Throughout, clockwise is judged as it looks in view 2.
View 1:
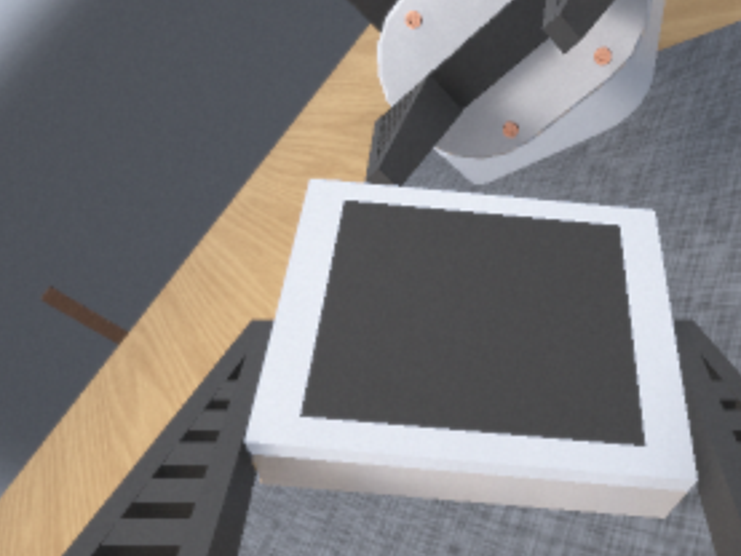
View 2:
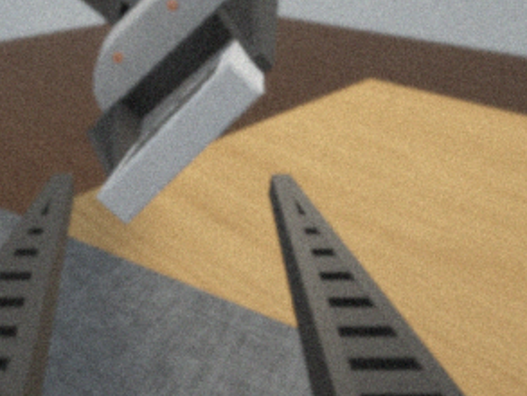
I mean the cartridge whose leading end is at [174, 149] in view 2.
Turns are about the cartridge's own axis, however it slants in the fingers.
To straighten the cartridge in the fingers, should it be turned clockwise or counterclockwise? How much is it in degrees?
clockwise, 4°
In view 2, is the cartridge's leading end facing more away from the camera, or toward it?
toward
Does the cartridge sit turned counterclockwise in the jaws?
yes
